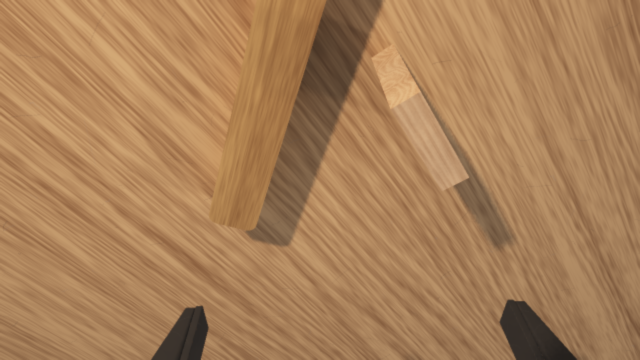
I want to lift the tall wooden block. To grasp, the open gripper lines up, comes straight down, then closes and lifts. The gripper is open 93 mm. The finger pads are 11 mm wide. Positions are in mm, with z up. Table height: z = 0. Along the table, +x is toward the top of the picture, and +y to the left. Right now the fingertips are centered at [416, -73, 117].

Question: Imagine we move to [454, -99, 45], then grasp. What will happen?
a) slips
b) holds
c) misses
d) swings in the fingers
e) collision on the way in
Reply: b
